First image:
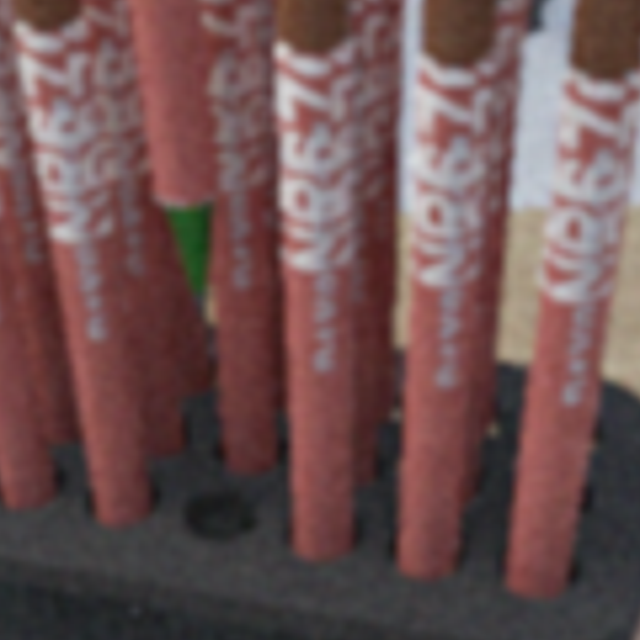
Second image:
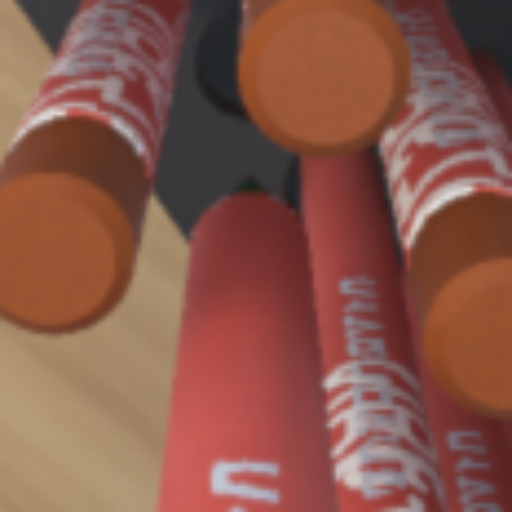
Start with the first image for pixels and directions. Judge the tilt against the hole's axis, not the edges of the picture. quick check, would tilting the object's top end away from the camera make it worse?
yes

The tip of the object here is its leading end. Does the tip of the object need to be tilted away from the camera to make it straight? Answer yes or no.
yes

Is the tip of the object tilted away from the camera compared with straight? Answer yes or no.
no

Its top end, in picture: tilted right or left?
left

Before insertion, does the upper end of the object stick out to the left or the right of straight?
left
